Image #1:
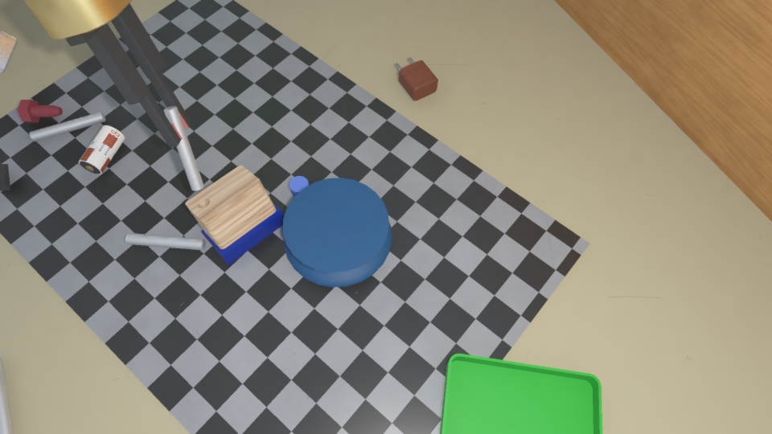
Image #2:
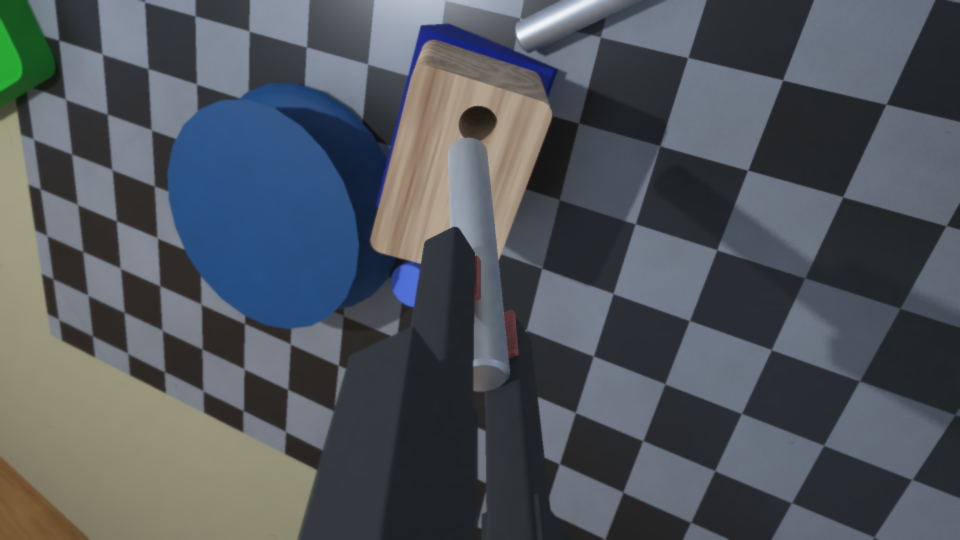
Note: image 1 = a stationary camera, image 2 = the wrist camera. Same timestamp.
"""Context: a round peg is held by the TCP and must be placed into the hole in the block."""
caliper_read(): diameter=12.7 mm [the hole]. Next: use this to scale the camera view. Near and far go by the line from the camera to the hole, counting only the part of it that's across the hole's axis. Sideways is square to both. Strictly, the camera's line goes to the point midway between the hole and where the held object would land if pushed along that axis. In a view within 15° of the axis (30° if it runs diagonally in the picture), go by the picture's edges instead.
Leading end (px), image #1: (198, 188)
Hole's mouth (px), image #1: (203, 203)
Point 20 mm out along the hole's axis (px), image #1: (193, 188)
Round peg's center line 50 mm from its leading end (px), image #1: (181, 140)
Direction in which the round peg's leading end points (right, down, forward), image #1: [0.16, 0.87, 0.47]
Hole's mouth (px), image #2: (478, 125)
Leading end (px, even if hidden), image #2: (467, 152)
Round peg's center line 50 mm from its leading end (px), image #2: (475, 273)
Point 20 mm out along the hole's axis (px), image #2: (478, 146)
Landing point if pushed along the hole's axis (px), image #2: (468, 132)
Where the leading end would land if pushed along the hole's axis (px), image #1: (207, 202)
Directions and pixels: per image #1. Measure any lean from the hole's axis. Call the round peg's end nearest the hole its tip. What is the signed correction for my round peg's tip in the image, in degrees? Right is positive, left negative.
13°
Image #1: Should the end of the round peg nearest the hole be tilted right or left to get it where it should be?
right
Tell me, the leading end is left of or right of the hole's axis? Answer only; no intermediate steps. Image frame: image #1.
Right
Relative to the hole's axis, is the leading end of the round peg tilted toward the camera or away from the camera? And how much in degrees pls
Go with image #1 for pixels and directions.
Toward, 9°
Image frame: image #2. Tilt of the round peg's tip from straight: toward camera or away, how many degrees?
Toward, 16°
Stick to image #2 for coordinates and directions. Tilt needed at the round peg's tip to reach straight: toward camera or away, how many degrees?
Away, 16°
